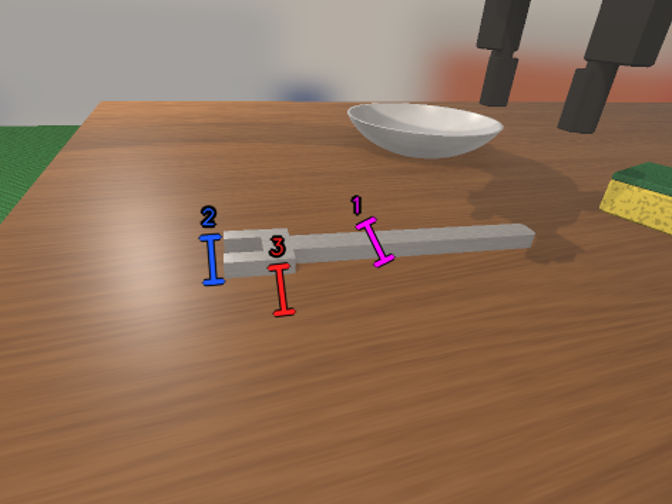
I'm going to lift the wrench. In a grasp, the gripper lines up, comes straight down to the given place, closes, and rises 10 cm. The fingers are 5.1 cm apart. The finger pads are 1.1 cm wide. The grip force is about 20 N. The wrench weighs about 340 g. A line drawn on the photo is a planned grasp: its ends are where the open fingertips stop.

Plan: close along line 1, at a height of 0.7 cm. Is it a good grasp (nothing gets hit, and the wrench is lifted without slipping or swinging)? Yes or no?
Yes
